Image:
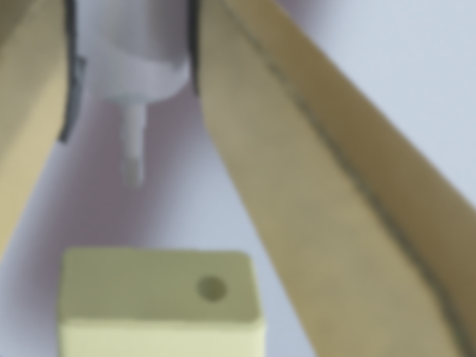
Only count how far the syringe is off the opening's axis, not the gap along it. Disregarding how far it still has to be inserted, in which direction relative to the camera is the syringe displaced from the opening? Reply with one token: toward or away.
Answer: away
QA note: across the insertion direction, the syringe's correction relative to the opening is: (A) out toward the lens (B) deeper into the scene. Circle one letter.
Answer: A
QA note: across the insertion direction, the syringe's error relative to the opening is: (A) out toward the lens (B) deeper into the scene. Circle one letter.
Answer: B
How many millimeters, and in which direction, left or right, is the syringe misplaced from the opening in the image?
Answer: 12.1 mm, left
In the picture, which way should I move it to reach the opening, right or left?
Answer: right
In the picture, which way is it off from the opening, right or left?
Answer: left
